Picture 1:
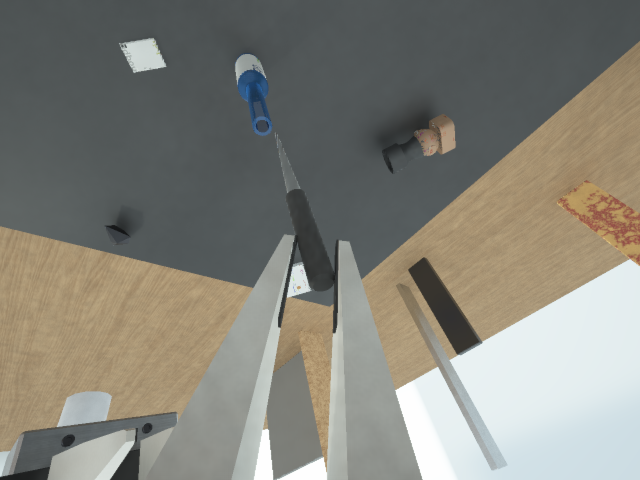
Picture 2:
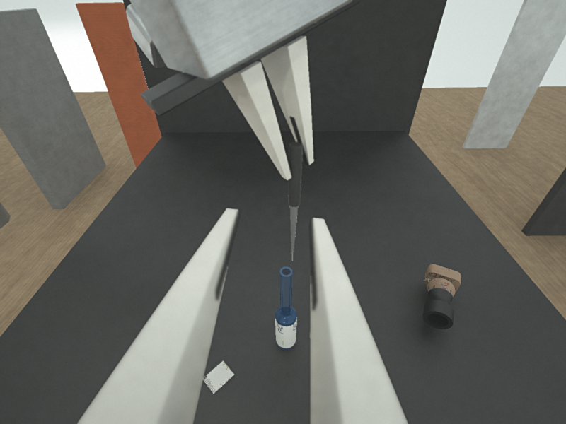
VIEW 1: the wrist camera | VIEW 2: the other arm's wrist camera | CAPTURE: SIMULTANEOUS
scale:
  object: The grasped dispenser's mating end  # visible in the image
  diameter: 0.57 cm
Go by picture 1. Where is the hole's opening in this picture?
(262, 126)
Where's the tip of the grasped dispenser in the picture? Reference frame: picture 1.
(275, 133)
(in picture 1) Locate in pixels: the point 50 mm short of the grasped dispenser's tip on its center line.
(293, 189)
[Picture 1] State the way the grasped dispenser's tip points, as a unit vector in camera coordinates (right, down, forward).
[-0.24, -0.69, 0.68]
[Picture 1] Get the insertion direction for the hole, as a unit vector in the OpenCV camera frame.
[-0.24, -0.69, 0.68]
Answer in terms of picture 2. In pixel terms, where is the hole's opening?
(286, 271)
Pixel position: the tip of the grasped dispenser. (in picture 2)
(292, 260)
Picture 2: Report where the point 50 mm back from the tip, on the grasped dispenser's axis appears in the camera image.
(293, 209)
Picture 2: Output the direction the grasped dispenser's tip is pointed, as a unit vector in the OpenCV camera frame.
[0.01, 0.78, 0.62]
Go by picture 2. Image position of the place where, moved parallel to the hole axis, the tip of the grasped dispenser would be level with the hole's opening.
(292, 268)
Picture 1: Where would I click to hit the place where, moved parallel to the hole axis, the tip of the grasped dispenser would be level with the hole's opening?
(273, 125)
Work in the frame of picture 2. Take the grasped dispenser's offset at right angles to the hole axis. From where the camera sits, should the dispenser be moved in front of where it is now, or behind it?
in front
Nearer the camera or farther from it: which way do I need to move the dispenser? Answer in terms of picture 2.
Nearer the camera.
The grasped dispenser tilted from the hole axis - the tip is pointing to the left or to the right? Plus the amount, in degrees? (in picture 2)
0 degrees
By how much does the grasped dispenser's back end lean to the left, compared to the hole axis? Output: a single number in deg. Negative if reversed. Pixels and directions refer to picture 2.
0
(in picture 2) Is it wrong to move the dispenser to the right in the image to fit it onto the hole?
Yes
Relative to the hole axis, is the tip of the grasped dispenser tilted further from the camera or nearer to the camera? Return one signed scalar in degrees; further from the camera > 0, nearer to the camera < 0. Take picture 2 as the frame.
0
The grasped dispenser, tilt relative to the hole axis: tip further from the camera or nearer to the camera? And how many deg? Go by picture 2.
0 degrees
